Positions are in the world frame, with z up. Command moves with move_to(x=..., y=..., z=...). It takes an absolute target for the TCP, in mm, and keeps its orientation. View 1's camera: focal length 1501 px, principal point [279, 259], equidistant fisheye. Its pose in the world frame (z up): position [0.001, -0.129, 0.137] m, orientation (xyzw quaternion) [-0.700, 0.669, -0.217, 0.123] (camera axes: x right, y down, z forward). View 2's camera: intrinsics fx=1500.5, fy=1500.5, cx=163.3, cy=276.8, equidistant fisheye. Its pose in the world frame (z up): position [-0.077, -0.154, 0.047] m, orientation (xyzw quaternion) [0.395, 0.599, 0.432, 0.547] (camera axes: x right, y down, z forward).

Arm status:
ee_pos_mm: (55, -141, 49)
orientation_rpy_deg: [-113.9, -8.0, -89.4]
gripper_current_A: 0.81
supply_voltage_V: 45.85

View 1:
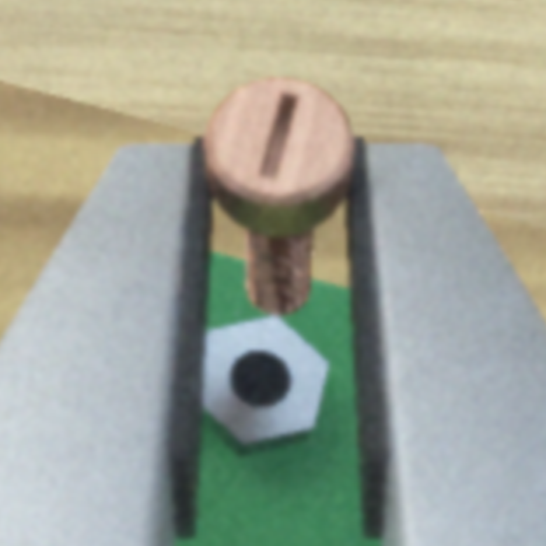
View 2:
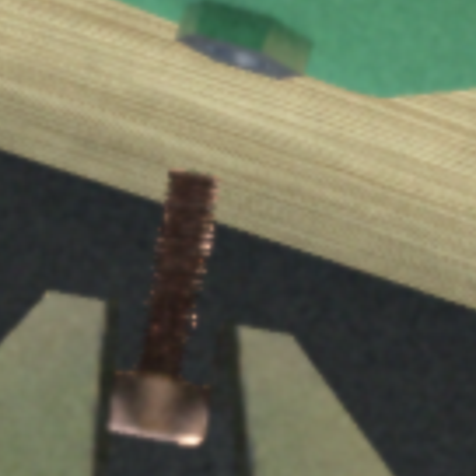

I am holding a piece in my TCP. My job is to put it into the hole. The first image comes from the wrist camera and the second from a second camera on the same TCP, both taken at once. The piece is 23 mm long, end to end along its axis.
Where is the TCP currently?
(55, -141, 49)
